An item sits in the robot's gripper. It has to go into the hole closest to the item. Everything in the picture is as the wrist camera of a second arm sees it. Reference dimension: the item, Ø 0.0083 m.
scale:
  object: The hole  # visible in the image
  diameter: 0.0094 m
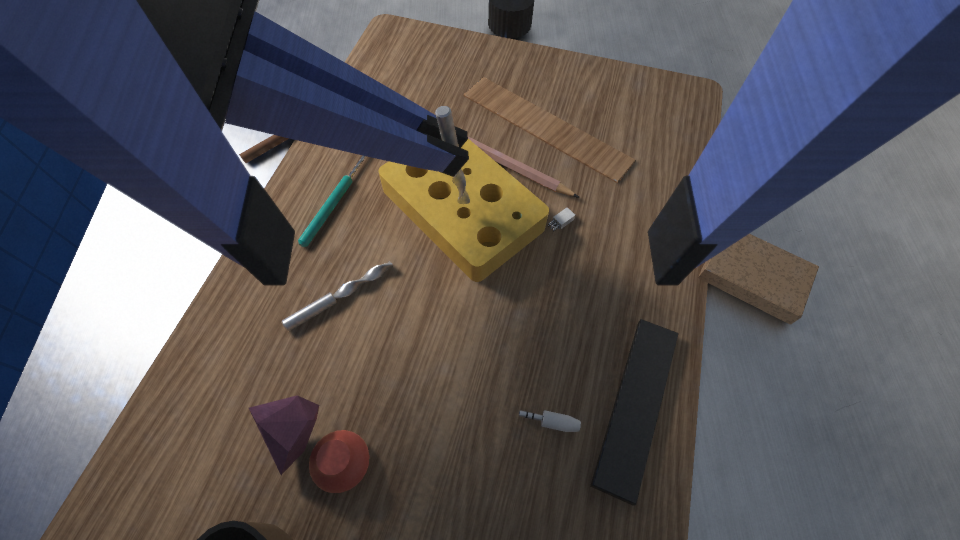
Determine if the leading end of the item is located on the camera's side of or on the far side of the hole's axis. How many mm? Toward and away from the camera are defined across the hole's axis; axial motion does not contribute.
0 mm

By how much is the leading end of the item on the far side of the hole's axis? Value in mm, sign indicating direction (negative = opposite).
0

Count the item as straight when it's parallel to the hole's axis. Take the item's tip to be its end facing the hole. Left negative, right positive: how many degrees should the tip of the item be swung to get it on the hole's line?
-7.1°
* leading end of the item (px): (463, 201)
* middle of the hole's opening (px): (463, 212)
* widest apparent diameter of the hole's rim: 14 px
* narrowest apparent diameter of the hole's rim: 11 px
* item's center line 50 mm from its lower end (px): (451, 148)
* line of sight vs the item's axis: 37.9 degrees
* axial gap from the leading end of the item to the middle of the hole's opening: 12 mm
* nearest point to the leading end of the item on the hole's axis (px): (463, 201)
